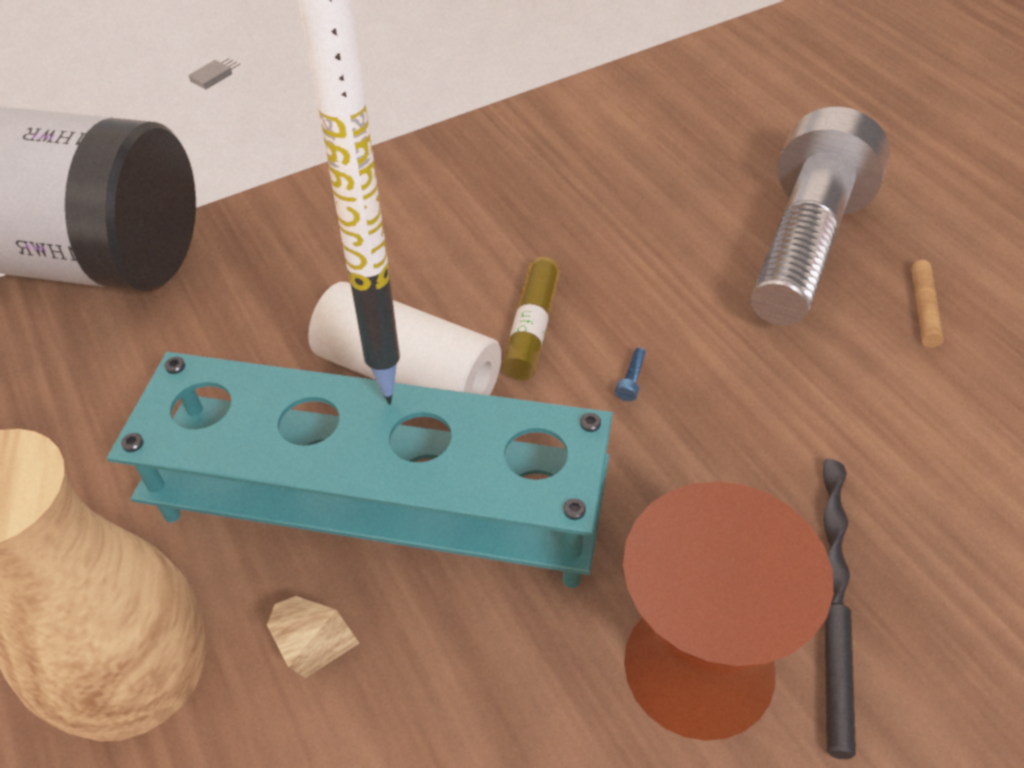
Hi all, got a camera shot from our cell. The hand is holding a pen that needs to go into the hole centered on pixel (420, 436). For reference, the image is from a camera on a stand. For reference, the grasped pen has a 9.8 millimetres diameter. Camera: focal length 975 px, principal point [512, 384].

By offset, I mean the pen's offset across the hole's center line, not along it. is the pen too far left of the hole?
yes
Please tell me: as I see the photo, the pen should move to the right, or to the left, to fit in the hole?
To the right
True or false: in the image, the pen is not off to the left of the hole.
False
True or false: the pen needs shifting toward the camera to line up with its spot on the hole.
True
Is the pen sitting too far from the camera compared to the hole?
Yes
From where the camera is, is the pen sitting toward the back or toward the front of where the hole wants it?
back
